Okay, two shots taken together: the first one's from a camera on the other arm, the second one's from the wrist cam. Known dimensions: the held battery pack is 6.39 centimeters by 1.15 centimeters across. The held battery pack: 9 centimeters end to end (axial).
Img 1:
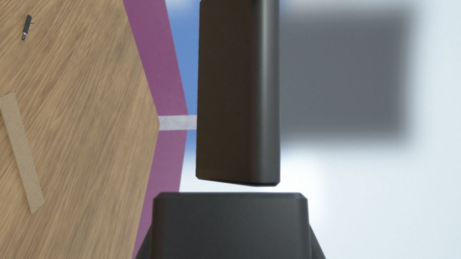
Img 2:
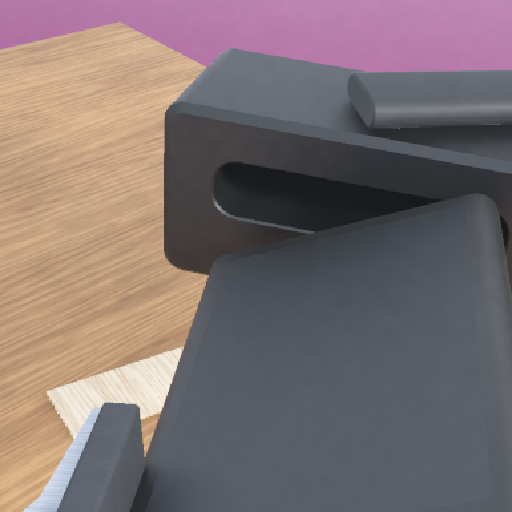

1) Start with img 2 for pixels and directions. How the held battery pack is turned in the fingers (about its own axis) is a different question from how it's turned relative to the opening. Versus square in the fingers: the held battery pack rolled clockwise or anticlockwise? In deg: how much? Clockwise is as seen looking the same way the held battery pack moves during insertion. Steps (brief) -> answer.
Across its leading end, its midline runs from [222, 275] to [490, 210]
Square in the fingers, that would run from [213, 236] to [494, 251]
So it's rolled about 19° anticlockwise
Answer: 19 degrees anticlockwise
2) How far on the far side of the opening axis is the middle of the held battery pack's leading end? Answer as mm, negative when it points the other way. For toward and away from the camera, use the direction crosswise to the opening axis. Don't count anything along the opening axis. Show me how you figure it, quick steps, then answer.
Img 2: leading end at [353, 243], opening at [357, 214]
Img 1: leading end at [229, 182], opening at [239, 198]
Let g be the gap along the axis, d the offset away from img 2's camera, and s the offset to the right in img 2
s ≈ 1.6 mm
In img 2 it looks 6.2 mm out along the axis: 0.52 g + 0.85 d - 0.01 s = 6.2
In img 1 it looks 6.4 mm out along the axis: 1.0 g - 0.01 d + 0.04 s = 6.4
Solving: g = 6.4 mm, d = 3.4 mm
Answer: 3.4
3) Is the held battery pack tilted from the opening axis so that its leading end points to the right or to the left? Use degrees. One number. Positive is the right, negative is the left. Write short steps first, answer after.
Leading end at [353, 243]
50 mm back along its center line: [335, 396]
If it were straight, that would be at [294, 392]
The difference has a component of 40.0 px to the right
At about 5.87 px/mm, that's 40.0 / 5.87 = 6.8 mm
Its rear end leans asin(6.8 / 50) = 8° that way, so its leading end points to the left
Answer: -8
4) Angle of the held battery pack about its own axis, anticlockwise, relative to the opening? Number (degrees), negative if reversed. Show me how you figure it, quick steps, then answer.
Across its leading end, its midline runs from [222, 275] to [490, 210]
Matched to the opening, that would run from [213, 227] to [492, 260]
So it's rolled about 23° anticlockwise
Answer: 23
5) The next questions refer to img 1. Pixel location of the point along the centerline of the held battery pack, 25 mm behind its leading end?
[230, 120]
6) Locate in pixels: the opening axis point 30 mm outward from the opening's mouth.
[238, 126]
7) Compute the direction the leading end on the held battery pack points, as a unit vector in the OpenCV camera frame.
[-0.01, 0.99, -0.11]
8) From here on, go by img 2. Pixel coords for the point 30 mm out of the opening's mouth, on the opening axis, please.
[326, 289]
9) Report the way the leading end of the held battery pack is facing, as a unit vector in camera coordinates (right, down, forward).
[0.04, -0.47, 0.88]
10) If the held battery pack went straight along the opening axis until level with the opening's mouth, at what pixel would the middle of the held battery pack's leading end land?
[359, 229]
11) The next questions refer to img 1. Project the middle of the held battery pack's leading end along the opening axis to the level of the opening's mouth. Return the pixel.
[229, 198]
